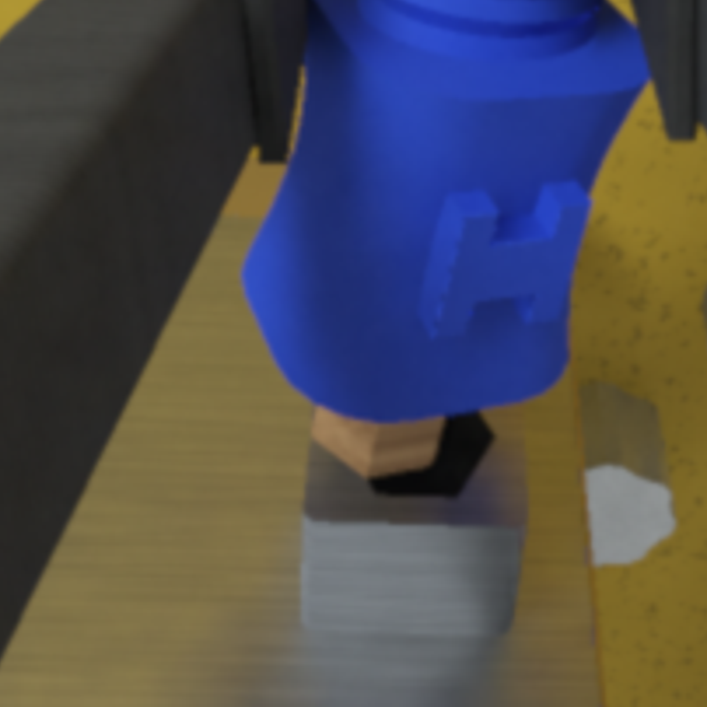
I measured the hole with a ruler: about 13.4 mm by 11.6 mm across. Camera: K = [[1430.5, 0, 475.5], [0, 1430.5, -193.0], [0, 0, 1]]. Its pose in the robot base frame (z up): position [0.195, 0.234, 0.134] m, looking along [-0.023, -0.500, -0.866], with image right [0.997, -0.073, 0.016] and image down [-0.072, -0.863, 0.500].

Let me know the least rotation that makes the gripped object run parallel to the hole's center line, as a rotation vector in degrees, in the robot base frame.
[10, -1, 9]

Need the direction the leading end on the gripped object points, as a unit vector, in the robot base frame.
[-0.29, -0.94, 0.18]

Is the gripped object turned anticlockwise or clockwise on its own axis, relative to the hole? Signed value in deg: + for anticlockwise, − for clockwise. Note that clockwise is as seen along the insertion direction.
23

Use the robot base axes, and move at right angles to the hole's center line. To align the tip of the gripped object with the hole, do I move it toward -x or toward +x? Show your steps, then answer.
Move to the right ≈ 3.6 mm, along [0.99, -0.15, 0.03]
Move away from the viewer ≈ 2.4 mm, along [0.03, 0.00, -1.00]
x: 3.6 × 0.99 + 2.4 × 0.03 = 3.6 mm
Final answer: +x

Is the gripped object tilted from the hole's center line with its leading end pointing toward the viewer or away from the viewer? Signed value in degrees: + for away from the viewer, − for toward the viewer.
-11

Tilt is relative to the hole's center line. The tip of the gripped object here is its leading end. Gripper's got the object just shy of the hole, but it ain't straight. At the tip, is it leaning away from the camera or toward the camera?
Toward

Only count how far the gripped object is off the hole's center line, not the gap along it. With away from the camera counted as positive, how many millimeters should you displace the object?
2.4 mm

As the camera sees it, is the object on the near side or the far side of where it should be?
the near side

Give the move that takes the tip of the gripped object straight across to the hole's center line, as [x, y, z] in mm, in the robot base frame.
[3.6, -0.5, -2.3]

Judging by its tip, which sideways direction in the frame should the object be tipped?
Right

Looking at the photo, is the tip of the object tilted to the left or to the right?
To the left.
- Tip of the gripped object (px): (375, 427)
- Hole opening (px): (418, 434)
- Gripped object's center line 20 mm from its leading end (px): (425, 225)
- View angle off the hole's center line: 36°
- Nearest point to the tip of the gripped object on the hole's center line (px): (420, 404)
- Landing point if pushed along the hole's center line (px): (373, 456)
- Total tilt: 13°
